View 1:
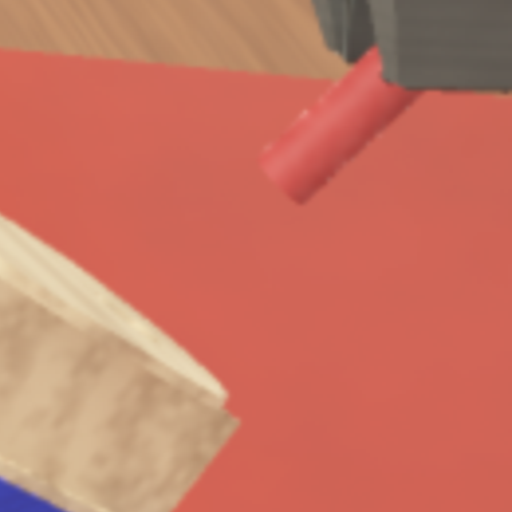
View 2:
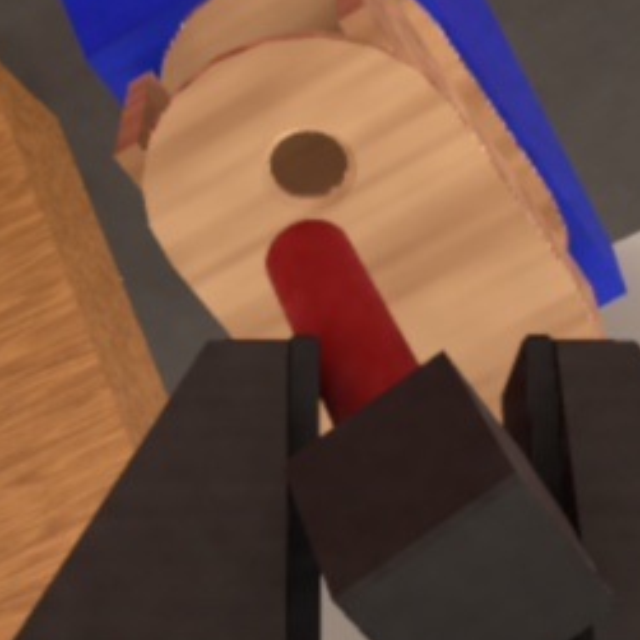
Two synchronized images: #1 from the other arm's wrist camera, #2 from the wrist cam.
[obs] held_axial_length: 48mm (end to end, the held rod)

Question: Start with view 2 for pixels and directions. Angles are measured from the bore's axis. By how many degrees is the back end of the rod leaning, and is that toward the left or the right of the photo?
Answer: 12°, toward the right.
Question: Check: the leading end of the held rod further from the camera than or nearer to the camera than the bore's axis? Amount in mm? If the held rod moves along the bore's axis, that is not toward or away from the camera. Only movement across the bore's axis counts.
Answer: Nearer, 4.5 mm
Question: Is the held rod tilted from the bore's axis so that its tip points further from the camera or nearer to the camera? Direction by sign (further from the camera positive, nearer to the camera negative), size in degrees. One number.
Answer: +6
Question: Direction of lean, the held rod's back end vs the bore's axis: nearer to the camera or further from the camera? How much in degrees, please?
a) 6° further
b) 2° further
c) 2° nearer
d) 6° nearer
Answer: d
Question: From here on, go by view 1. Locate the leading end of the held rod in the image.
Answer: (280, 180)
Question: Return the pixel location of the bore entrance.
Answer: (128, 318)
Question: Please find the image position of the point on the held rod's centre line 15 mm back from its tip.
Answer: (372, 94)
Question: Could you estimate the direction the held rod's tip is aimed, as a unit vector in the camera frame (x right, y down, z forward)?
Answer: [-0.70, 0.66, 0.27]
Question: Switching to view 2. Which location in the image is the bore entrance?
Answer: (308, 169)
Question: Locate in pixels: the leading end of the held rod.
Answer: (309, 259)
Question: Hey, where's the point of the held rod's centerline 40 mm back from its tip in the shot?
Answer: (443, 531)
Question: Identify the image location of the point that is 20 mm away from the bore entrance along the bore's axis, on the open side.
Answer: (309, 276)
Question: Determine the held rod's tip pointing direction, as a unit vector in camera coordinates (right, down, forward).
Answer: [-0.22, -0.40, 0.89]
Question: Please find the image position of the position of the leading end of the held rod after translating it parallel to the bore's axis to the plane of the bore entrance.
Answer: (308, 130)
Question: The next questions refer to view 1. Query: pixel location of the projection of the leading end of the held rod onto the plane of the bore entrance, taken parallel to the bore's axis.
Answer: (157, 339)
